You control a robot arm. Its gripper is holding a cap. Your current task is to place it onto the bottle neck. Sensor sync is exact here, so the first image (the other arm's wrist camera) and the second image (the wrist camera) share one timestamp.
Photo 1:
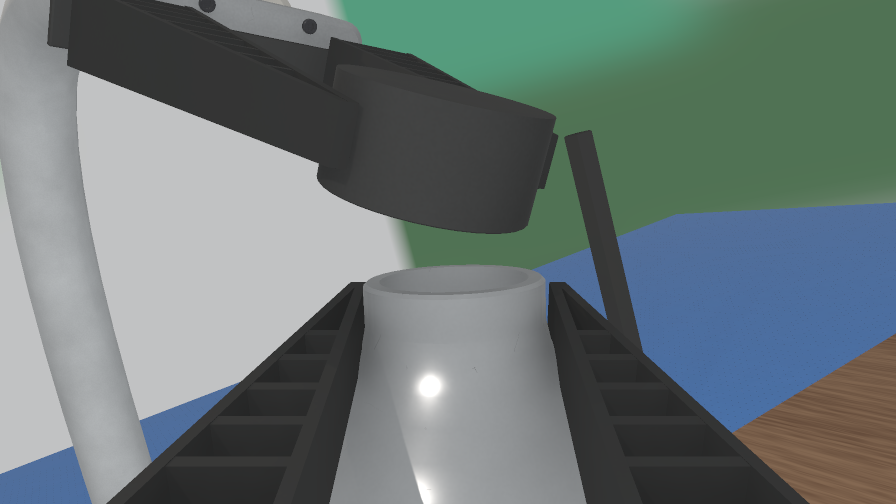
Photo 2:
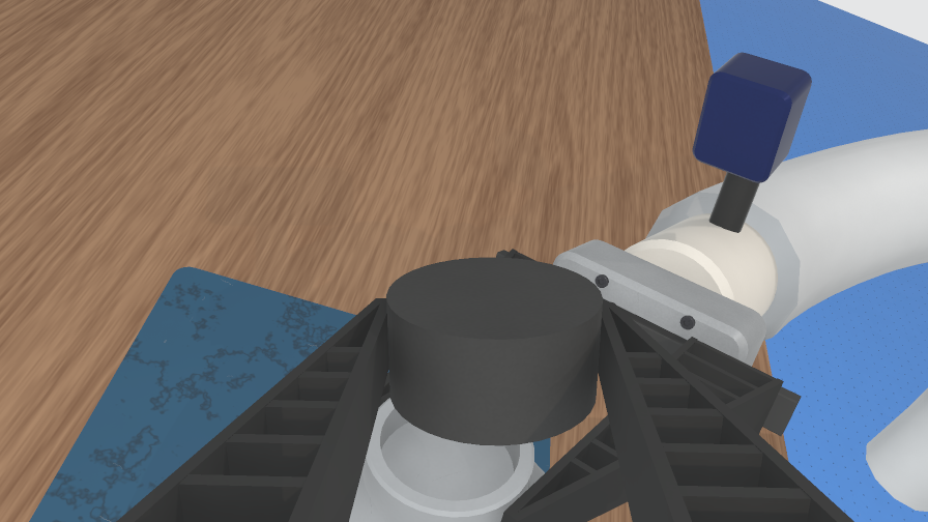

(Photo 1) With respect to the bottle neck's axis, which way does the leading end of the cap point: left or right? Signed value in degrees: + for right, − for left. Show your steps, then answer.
Leading end at (423, 198)
20 mm back along its center line: (444, 105)
If it were straight, that would be at (419, 102)
The difference has a component of 24.8 px right
At about 4.83 px/mm, that's 24.8 / 4.83 = 5.1 mm
Its tail end leans asin(5.1 / 20) = 15° that way, so its leading end points left
Final answer: -15

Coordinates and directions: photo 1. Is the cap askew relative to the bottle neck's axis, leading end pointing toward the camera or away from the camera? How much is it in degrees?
away, 9°

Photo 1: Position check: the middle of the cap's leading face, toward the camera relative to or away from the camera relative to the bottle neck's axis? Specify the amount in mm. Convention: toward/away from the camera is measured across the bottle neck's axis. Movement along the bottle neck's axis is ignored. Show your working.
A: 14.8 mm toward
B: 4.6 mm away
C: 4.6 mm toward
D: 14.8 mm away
Photo 1: leading end at (423, 198), bottle neck at (454, 278)
Photo 2: leading end at (492, 388), bottle neck at (450, 441)
Let g be the gap along the axis, d the offset away from photo 1's camera, and s the offset to the right in photo 1
s ≈ -5.9 mm
In photo 1 it looks 17.2 mm out along the axis: 0.99 g + 0.17 d = 17.2
In photo 2 it looks 12.8 mm out along the axis: 0.66 g - 0.65 d + 0.37 s = 12.8
Solving: g = 18.2 mm, d = -4.6 mm
Final answer: C

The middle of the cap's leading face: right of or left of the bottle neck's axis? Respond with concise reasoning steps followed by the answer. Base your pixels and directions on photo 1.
Leading end at (423, 198), bottle neck at (454, 278)
Gap along the axis ≈ 18.2 mm
Pushed straight on, it lands at (427, 282)
Its miss has a component of 26.8 px left
Scale that way ≈ 4.57 px/mm
Offset = 26.8 / 4.57 = 5.9 mm
Final answer: left
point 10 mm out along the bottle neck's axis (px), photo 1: (452, 233)
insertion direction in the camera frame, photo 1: [0.04, 0.99, 0.13]
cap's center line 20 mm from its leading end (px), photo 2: (494, 305)
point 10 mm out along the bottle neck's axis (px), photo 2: (455, 412)
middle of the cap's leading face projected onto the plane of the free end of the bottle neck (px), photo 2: (481, 443)

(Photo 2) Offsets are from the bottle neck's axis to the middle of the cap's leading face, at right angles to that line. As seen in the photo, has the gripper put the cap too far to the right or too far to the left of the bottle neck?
It has put it too far to the right.

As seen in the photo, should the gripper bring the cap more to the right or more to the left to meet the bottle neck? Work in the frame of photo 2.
It should bring it more to the left.
